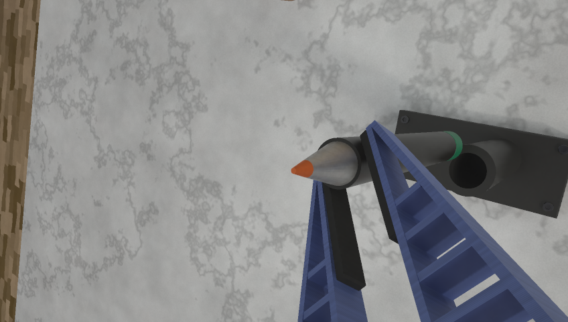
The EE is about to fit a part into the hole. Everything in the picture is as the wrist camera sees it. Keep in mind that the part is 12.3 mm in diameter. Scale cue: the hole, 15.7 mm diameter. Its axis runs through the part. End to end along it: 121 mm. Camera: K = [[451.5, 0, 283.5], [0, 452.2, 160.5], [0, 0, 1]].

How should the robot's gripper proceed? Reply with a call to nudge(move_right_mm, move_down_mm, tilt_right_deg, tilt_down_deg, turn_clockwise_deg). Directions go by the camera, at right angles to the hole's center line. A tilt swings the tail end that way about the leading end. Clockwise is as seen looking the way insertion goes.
nudge(6.0, 11.2, 0, 0, 0)
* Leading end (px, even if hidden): (447, 145)
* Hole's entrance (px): (467, 170)
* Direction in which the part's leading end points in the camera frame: [0.56, -0.07, 0.83]
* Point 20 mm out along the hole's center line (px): (456, 175)

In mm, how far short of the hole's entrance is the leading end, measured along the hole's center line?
Can't tell exactly when looking along the axis: probably 1 to 23 mm. A look from the side would help.
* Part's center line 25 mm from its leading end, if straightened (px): (430, 148)
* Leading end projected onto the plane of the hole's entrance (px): (453, 144)
